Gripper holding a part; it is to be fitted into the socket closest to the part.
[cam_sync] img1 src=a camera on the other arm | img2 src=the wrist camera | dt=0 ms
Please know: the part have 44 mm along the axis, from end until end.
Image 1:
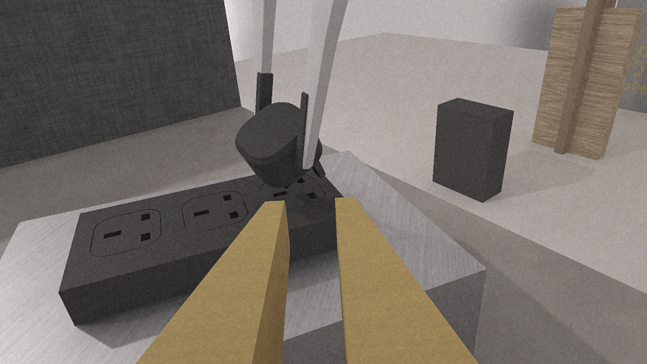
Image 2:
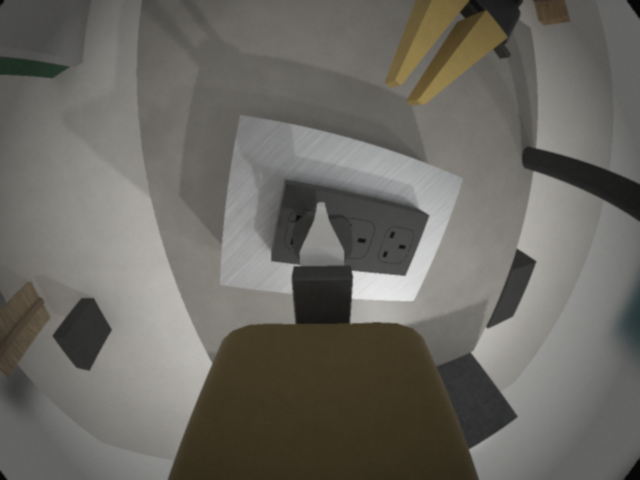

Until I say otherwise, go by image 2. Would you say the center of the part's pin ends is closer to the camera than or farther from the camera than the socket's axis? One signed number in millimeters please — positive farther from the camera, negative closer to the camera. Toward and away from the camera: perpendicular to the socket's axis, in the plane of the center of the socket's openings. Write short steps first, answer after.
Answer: Image 2: tip at (301, 235), socket at (306, 231)
Image 1: tip at (298, 175), socket at (291, 191)
Let g be the gap along the axis, d the offset away from image 2's camera, and s the offset to the right in image 2
s ≈ -4.8 mm
In image 2 it looks 1.5 mm out along the axis: 0.41 g + 0.91 d + 0.02 s = 1.5
In image 1 it looks 9.1 mm out along the axis: 0.88 g + 0.36 d - 0.32 s = 9.1
Solving: g = 9.7 mm, d = -2.6 mm
=> -2.6
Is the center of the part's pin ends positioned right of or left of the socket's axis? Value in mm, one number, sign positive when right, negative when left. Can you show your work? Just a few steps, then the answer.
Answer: Tip at (301, 235), socket at (306, 231)
Gap along the axis ≈ 9.6 mm
Pushed straight in, it lands at (300, 231)
Its miss has a component of 5.4 px left
Scale that way ≈ 1.12 px/mm
Offset = 5.4 / 1.12 = 4.8 mm
=> -4.8
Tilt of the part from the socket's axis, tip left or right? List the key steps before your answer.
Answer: Tip at (301, 235)
10 mm back along its center line: (307, 236)
If it were straight, that would be at (302, 240)
The difference has a component of 5.9 px right
At about 1.22 px/mm, that's 5.9 / 1.22 = 4.8 mm
Its back end leans asin(4.8 / 10) = 29° that way, so its tip points left
=> left
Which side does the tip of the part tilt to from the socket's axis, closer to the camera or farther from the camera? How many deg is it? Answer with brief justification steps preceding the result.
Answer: Tip at (301, 235)
10 mm back along its center line: (307, 236)
If it were straight, that would be at (302, 240)
The difference has a component of 1.1 px closer to the camera
At about 1.1 px/mm, that's 1.1 / 1.1 = 1.0 mm
Its back end leans asin(1.0 / 10) = 6° that way, so its tip points farther from the camera
=> farther, 6 degrees
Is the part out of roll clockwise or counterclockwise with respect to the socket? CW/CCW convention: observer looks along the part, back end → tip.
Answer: counterclockwise
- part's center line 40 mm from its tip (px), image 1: (273, 133)
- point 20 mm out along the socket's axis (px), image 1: (288, 162)
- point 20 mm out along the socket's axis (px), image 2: (309, 241)
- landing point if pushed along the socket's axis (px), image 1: (299, 189)
